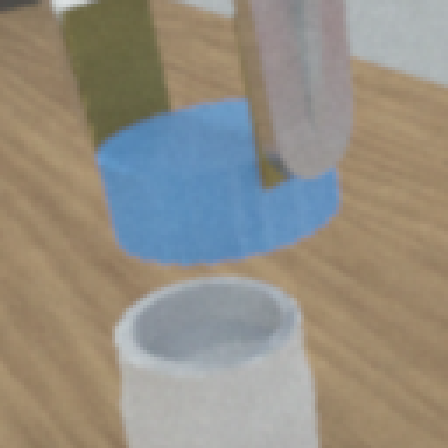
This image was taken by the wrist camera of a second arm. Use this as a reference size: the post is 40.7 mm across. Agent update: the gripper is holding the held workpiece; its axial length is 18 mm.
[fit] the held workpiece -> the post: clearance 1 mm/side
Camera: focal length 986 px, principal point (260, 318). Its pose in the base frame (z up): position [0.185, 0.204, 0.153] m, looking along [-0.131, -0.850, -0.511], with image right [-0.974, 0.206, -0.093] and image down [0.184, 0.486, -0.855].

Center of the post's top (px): (207, 320)
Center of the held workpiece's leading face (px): (227, 215)
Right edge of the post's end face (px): (295, 308)
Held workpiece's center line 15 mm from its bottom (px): (214, 145)
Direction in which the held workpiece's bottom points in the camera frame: [0.16, 0.87, 0.46]
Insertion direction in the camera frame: [0.09, 0.85, 0.51]
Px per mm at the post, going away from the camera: 2.3
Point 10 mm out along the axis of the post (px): (201, 280)

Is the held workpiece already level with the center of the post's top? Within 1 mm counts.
No
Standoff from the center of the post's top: 24 mm
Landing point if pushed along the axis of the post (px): (240, 315)

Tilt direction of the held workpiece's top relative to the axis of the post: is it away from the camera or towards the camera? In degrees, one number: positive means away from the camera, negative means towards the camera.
3

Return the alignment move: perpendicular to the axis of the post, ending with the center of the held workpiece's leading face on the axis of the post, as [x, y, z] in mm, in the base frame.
[7.2, -0.6, 0.0]

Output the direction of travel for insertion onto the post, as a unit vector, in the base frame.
[0.00, 0.00, -1.00]

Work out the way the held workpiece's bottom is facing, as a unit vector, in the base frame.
[-0.05, 0.07, -1.00]

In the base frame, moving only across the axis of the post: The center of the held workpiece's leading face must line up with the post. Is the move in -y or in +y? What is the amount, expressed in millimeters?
-y, 1 mm

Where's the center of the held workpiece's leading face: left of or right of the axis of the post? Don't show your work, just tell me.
Right

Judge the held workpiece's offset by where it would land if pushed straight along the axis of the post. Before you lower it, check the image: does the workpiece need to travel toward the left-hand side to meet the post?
Yes
